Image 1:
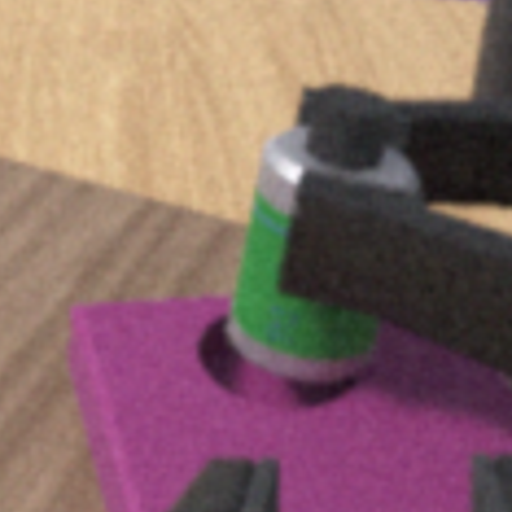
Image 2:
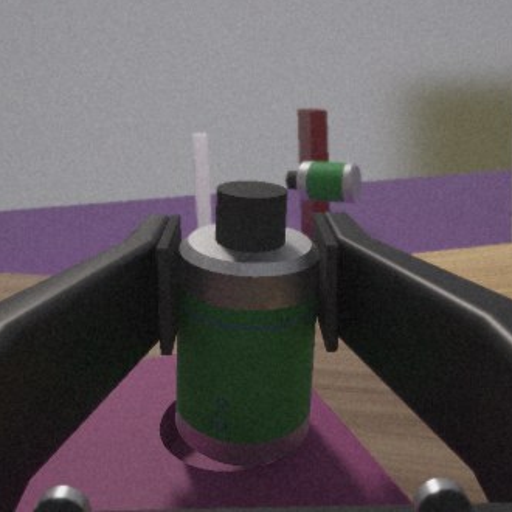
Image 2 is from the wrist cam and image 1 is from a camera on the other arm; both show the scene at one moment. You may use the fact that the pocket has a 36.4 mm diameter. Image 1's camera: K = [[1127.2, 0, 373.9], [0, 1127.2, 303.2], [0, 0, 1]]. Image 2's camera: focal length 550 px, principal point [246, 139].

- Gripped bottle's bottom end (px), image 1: [298, 345]
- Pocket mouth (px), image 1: [280, 354]
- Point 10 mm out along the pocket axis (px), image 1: [287, 317]
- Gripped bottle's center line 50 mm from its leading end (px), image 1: [347, 136]
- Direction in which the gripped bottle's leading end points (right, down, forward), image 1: [-0.23, 0.85, 0.47]
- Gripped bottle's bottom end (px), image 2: [242, 423]
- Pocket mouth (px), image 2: [233, 419]
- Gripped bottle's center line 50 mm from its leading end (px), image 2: [250, 222]
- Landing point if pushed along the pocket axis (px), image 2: [242, 428]
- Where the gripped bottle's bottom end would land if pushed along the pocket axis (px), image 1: [297, 350]

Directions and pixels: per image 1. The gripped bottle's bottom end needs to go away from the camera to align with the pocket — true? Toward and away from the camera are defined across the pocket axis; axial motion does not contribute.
No

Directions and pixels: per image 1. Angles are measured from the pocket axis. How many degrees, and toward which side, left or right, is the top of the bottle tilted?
2 degrees, right

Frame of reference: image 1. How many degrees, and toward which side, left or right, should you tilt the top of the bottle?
2 degrees, left

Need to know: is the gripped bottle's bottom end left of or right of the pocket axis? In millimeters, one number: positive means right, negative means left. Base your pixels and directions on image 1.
3.6

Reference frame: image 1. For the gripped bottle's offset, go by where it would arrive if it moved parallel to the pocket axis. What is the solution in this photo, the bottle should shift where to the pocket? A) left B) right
A

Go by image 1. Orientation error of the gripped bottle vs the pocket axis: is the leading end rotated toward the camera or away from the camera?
Toward

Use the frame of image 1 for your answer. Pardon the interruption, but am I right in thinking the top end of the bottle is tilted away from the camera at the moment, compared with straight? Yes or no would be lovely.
Yes

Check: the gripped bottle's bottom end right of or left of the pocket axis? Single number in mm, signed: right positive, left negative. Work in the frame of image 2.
2.1

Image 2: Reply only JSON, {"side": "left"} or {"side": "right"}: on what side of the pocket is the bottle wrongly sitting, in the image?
{"side": "right"}
